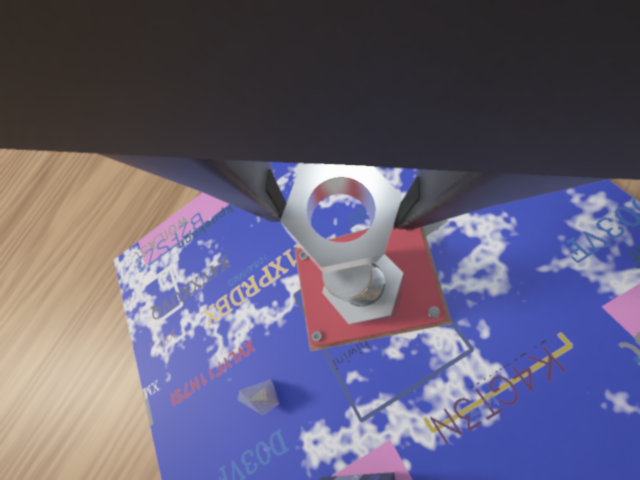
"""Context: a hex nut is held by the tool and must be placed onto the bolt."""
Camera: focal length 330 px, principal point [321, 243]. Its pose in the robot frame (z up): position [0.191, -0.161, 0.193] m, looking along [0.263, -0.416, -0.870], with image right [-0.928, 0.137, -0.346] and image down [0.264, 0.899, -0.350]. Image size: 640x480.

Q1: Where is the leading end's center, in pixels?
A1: [340, 222]
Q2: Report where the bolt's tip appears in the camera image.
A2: [346, 272]
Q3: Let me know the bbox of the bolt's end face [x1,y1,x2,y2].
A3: [323, 249, 370, 297]
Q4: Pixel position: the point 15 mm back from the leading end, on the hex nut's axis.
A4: [340, 212]
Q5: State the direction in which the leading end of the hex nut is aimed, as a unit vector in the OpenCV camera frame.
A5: [0.04, 0.18, 0.98]
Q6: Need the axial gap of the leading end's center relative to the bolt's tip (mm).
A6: 14.6
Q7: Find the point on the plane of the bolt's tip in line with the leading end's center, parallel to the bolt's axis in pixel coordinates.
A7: [349, 232]
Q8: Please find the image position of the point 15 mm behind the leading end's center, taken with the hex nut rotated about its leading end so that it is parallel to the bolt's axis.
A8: [329, 210]
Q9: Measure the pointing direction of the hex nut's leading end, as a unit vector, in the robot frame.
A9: [0.27, -0.24, -0.93]
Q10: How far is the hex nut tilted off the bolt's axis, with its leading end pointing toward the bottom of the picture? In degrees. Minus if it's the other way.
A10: -5
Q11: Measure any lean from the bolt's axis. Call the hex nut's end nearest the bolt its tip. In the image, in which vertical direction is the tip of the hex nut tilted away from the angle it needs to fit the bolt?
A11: Up
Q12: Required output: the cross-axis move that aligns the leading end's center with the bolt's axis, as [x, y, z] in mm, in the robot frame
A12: [5.0, 17.9, -1.8]
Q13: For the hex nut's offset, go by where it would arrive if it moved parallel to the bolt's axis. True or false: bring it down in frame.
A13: True
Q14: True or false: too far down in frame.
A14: False
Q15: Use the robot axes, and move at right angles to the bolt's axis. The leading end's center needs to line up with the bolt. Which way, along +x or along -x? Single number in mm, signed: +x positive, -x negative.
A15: 5.0
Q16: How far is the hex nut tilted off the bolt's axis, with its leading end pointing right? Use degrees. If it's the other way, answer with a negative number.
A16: -17
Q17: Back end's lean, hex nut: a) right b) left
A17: a
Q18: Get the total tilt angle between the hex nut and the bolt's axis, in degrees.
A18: 18
